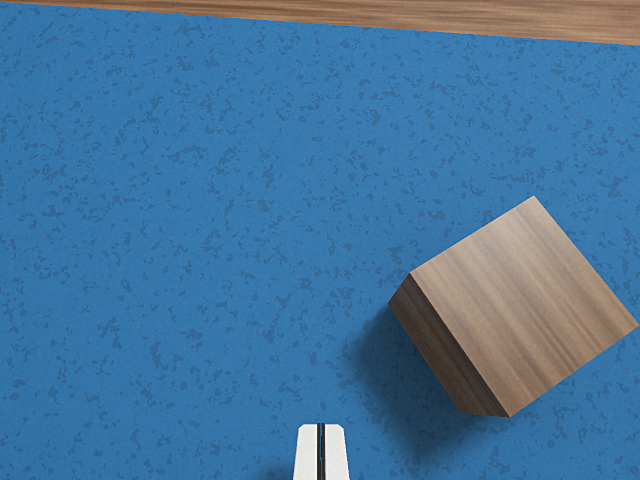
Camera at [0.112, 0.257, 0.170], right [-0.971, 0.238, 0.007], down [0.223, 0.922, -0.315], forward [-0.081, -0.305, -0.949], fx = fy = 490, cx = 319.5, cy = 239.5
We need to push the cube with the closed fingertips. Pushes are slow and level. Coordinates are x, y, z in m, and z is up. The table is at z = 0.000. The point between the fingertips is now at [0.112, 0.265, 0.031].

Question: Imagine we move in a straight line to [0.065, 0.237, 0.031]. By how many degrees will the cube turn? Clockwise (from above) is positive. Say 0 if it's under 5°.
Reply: 21

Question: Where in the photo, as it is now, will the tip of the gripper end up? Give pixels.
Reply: [457, 288]

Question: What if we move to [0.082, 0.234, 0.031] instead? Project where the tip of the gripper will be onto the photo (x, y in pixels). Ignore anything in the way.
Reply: [398, 294]

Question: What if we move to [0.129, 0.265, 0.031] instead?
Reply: [258, 447]

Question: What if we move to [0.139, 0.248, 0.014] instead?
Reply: [221, 394]

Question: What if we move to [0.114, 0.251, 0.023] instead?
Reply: [305, 381]

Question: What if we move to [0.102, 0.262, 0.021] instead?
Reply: [355, 410]

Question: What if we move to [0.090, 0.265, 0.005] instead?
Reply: [387, 409]
